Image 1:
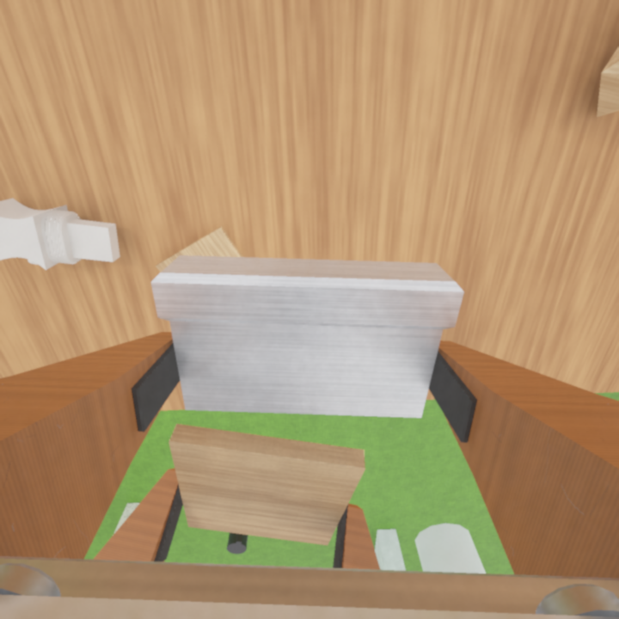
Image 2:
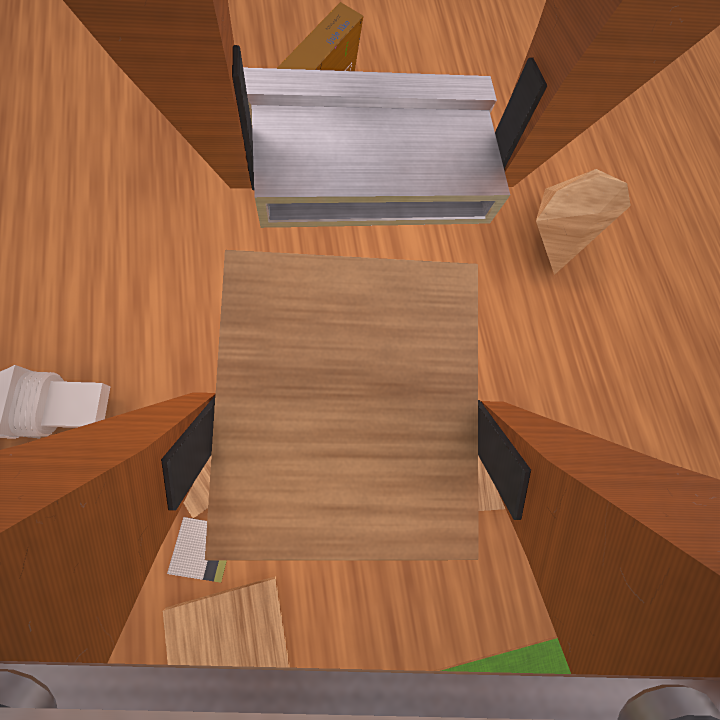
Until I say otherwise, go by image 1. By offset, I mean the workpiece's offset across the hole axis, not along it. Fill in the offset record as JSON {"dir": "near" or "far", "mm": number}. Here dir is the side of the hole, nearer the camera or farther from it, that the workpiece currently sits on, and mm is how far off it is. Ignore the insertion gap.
{"dir": "near", "mm": 2.2}
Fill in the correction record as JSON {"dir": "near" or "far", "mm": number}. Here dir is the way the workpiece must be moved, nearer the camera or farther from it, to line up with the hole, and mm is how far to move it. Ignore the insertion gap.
{"dir": "far", "mm": 2.2}
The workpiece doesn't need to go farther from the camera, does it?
Yes, it does.
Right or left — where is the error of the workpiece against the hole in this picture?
Left
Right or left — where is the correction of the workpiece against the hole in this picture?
Right
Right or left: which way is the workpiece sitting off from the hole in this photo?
left
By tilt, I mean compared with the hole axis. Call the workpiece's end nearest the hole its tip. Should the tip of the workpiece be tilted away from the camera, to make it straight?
Yes
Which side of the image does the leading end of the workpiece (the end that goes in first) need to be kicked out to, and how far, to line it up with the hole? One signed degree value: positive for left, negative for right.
5°
